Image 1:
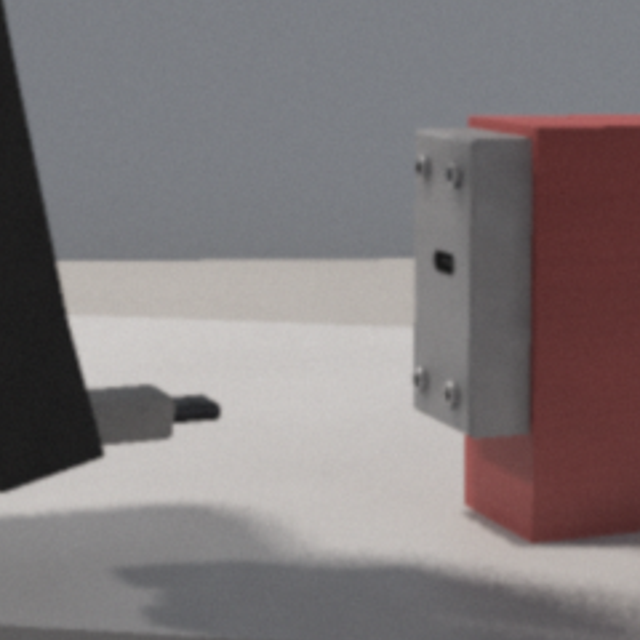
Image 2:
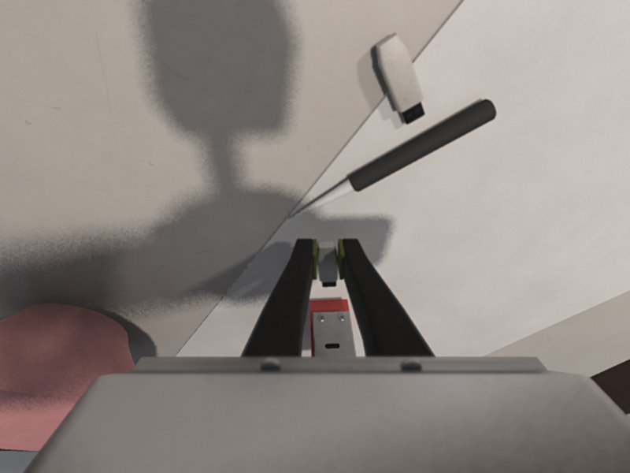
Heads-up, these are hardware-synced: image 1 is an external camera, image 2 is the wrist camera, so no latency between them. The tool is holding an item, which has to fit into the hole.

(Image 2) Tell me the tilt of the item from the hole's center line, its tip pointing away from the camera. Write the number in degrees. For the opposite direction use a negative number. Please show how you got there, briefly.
Tip at [329, 285]
30 mm back along its center line: [326, 248]
If it were straight, that would be at [331, 247]
The difference has a component of 0.5 px towards the camera
At about 1.42 px/mm, that's 0.5 / 1.42 = 0.4 mm
Its tail end leans asin(0.4 / 30) = 1° that way, so its tip points away from the camera
Answer: +1

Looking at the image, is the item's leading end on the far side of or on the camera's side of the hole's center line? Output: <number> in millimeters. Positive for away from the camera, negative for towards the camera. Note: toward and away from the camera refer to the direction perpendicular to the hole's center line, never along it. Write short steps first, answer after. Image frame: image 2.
Image 2: tip at [329, 285], hole at [332, 345]
Image 1: tip at [211, 406], hole at [444, 262]
Let g be the gap along the axis, d the offset away from image 2's camera, and s the offset to the right in image 2
s ≈ -4.2 mm
In image 2 it looks 31.6 mm out along the axis: 0.45 g + 0.89 d + 0.02 s = 31.6
In image 1 it looks 32.7 mm out along the axis: 0.94 g + 0.09 d + 0.33 s = 32.7
Solving: g = 34.5 mm, d = 18.1 mm
Answer: +18.1

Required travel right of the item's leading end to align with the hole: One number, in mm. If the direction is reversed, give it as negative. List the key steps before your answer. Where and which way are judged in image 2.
Tip at [329, 285], hole at [332, 345]
Gap along the axis ≈ 34.5 mm
Pushed straight in, it lands at [327, 318]
Its miss has a component of 6.7 px left
Scale that way ≈ 1.61 px/mm
Offset = 6.7 / 1.61 = 4.2 mm
Answer: +4.2

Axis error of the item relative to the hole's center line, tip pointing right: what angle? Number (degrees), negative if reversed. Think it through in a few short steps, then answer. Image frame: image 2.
Tip at [329, 285]
30 mm back along its center line: [326, 248]
If it were straight, that would be at [331, 247]
The difference has a component of 5.1 px left
At about 2.02 px/mm, that's 5.1 / 2.02 = 2.5 mm
Its tail end leans asin(2.5 / 30) = 5° that way, so its tip points right
Answer: +5

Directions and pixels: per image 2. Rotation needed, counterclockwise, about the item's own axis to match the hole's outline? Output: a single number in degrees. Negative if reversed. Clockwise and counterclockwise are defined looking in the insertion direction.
+3
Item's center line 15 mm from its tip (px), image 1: [104, 416]
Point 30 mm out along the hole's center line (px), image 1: [241, 271]
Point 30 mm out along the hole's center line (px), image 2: [334, 318]
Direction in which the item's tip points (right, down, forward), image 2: [0.08, 0.73, 0.68]
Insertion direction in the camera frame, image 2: [0.00, 0.74, 0.68]
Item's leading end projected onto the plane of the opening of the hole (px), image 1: [446, 390]

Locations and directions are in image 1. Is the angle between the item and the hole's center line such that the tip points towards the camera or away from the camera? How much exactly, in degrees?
Away, 5 deg

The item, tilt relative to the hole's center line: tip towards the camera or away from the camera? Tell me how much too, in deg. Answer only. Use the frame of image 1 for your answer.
Away, 5 deg

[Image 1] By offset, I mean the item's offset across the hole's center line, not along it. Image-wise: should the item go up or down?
Up

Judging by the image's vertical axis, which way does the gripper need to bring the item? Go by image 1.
Up
